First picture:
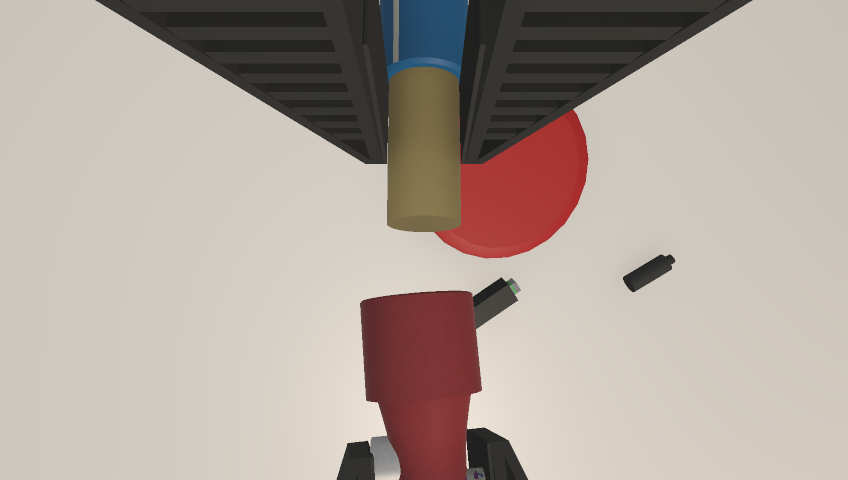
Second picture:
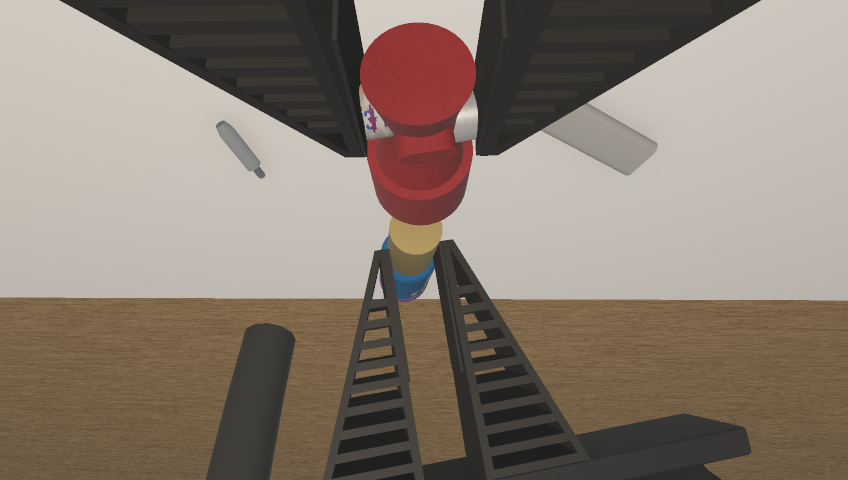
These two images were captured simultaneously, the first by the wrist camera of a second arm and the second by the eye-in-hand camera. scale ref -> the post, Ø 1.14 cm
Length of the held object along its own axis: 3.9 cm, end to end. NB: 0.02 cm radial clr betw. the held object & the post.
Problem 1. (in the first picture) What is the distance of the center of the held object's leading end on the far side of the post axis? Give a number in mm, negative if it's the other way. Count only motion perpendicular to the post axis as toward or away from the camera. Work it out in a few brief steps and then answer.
The first picture: leading end at (416, 297), post at (424, 224)
The second picture: leading end at (420, 181), post at (416, 228)
Let g be the gap along the axis, d the offset away from the first picture's camera, and s the offset to the right in the first picture
s ≈ -1.2 mm
In the first picture it looks 11.7 mm out along the axis: 0.97 g + 0.22 d = 11.7
In the second picture it looks 9.2 mm out along the axis: 0.28 g + 0.88 d - 0.37 s = 9.2
Solving: g = 10.6 mm, d = 6.6 mm
So: 6.6
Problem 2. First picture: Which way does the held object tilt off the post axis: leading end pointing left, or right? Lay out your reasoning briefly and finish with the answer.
Leading end at (416, 297)
20 mm back along its center line: (426, 426)
If it were straight, that would be at (415, 427)
The difference has a component of 10.9 px right
At about 6.49 px/mm, that's 10.9 / 6.49 = 1.7 mm
Its tail end leans asin(1.7 / 20) = 5° that way, so its leading end points left
So: Left
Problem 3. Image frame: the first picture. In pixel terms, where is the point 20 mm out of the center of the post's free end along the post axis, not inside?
(424, 358)
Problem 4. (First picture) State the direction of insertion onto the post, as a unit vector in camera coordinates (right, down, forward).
[0.00, -0.98, 0.19]
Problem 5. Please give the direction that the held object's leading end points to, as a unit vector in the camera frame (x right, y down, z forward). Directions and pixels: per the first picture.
[-0.08, -0.98, 0.18]
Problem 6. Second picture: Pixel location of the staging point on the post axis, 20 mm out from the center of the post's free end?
(423, 197)
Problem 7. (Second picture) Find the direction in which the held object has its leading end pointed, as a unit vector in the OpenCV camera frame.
[0.00, 0.26, 0.97]
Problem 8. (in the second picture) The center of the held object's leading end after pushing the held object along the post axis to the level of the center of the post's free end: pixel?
(416, 199)
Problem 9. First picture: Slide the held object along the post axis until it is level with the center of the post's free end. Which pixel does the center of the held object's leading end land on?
(416, 233)
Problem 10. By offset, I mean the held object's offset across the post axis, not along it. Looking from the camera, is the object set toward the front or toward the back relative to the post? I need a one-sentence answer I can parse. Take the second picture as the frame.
It is set toward the back.
